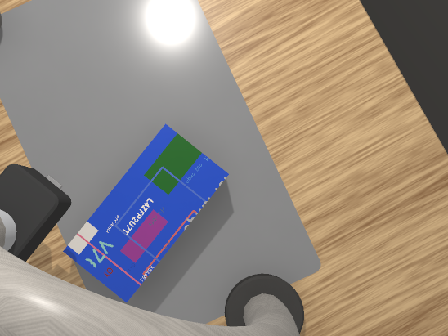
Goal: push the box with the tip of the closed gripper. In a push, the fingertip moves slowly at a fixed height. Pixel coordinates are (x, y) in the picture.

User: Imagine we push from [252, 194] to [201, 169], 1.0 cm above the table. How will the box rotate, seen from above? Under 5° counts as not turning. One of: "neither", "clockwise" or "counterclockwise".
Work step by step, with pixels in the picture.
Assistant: In the picture, it goes mostly left.
The center of mass is at [148, 212].
The push's line passes above the center of mass.
Pushing left, above the center of mass, turns it counterclockwise.
Answer: counterclockwise
